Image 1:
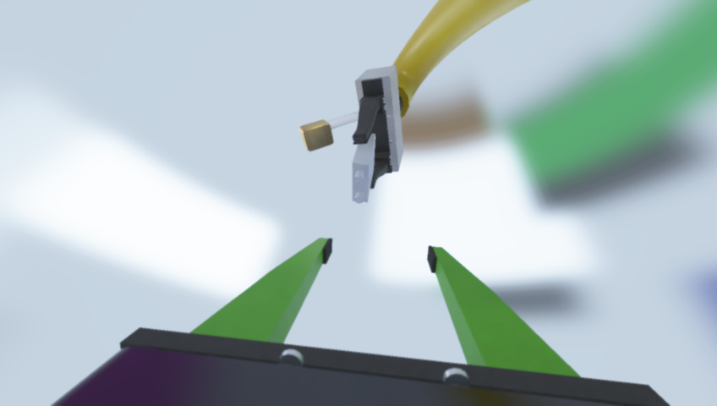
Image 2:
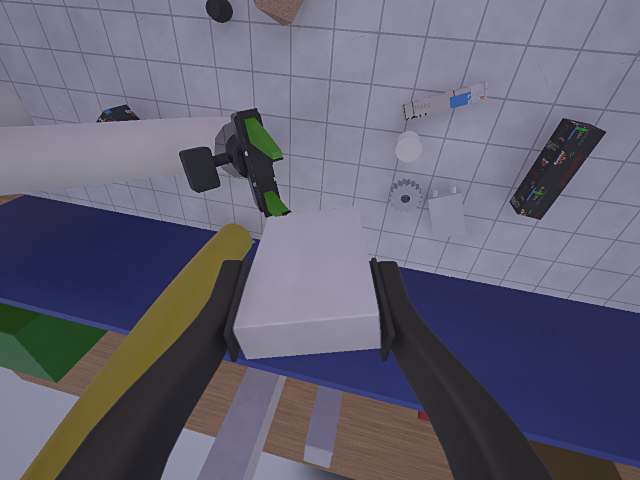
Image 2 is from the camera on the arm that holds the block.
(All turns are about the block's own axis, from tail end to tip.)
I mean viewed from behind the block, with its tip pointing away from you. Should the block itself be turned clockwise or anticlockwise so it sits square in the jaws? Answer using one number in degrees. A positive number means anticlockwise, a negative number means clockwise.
-11
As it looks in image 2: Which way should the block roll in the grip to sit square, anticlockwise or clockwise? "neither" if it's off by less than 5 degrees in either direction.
clockwise
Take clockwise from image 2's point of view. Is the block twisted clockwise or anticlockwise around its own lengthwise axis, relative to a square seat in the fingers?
anticlockwise
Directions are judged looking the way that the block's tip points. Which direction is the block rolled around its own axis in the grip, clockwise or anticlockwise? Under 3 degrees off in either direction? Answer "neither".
anticlockwise
